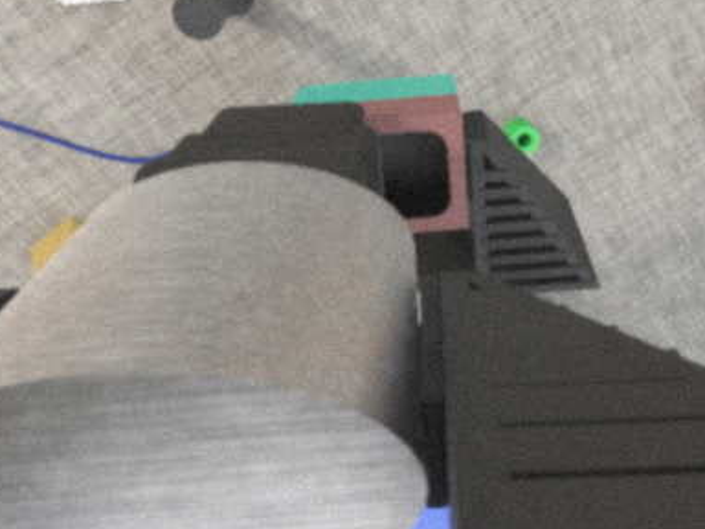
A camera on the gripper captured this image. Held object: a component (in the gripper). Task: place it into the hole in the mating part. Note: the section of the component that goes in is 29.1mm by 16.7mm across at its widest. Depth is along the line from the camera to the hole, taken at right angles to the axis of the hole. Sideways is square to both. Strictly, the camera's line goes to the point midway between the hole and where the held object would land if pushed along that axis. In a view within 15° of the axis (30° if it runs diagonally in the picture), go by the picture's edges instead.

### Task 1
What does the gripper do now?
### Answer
Tilt the component's tail end 3 deg left and 2 deg to the near side, pivoting on its leading end. Twist it 3 deg counterclockwise, as seen from its tail end. Move the component 17.7 mm right and 3.8 mm to the far side. Then slide it straight in.
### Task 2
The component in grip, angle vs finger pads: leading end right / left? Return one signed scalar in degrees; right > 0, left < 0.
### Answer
-2
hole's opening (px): (373, 179)
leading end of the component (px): (296, 140)
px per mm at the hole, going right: 4.7
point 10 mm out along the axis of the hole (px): (369, 200)
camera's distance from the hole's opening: 12.2 cm
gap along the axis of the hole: 2.8 mm
